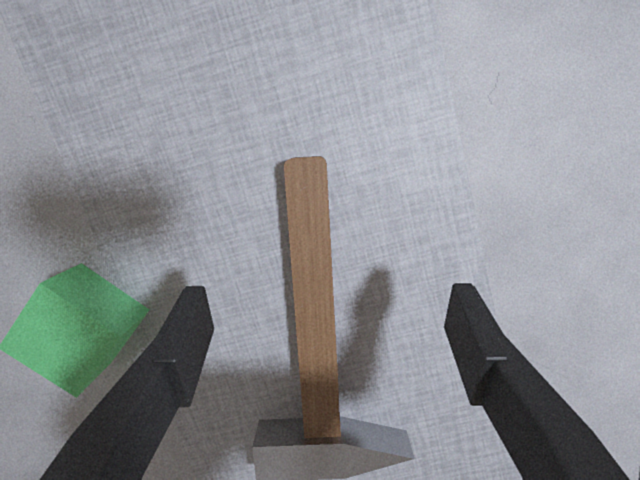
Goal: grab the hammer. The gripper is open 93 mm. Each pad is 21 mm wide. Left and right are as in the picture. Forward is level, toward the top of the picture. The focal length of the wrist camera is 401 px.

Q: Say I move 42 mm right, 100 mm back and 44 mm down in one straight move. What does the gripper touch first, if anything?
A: The hammer
